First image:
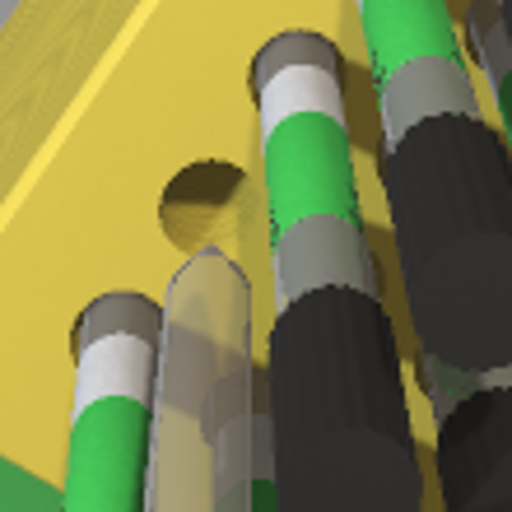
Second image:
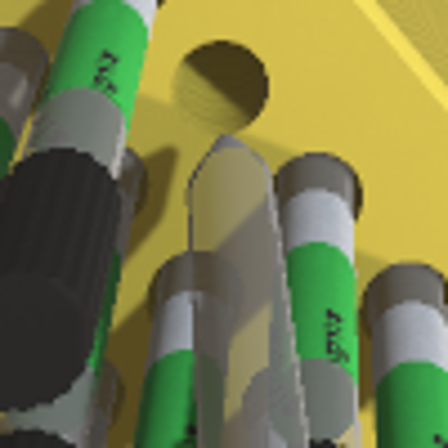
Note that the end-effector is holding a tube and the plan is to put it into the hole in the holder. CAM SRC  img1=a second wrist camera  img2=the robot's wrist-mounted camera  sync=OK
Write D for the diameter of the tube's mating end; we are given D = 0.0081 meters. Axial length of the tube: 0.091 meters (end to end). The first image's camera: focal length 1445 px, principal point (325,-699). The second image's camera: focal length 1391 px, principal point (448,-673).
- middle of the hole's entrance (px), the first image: (209,208)
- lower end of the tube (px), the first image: (211,255)
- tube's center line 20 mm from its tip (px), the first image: (203,393)
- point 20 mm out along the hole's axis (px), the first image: (211,356)
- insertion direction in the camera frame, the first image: [-0.09, -0.04, 1.00]
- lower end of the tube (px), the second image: (225,143)
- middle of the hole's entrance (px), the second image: (219,88)
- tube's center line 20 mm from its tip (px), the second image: (238,283)
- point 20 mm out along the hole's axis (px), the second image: (204,215)
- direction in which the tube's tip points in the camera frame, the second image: [-0.21, -0.03, 0.98]
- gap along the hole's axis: 9 mm
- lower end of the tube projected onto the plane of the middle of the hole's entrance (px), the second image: (230,92)
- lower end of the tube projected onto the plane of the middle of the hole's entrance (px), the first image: (210,196)

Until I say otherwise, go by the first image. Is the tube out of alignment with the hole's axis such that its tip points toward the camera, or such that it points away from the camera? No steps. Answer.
away

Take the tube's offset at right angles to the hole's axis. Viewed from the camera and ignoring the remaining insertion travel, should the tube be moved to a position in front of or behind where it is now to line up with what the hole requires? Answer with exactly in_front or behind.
behind

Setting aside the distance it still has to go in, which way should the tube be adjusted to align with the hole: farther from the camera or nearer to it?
Farther

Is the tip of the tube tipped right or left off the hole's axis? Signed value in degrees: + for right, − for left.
2
